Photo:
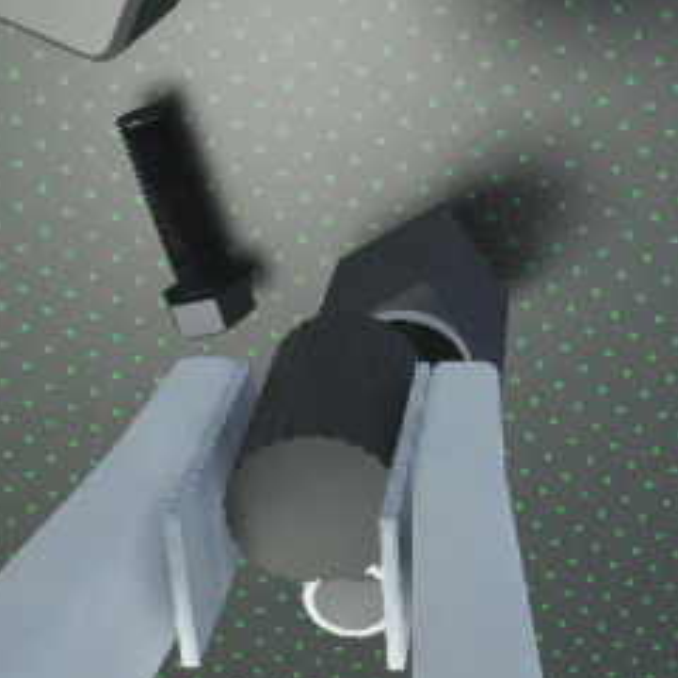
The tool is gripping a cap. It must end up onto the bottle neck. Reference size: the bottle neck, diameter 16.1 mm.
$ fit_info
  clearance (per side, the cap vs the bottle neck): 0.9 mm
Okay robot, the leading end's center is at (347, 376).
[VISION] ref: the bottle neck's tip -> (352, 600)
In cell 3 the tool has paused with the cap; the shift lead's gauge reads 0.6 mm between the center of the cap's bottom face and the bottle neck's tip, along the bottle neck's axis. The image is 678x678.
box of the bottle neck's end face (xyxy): [303, 562, 400, 637]
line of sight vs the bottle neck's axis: 45 degrees
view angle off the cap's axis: 34 degrees
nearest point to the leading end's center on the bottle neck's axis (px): (351, 603)
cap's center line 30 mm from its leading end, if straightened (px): (305, 512)
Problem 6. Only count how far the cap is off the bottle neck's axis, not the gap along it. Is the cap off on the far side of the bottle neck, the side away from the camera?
No
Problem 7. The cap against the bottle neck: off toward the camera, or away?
toward the camera
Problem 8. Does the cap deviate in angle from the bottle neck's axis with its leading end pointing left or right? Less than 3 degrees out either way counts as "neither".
neither
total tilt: 2 degrees
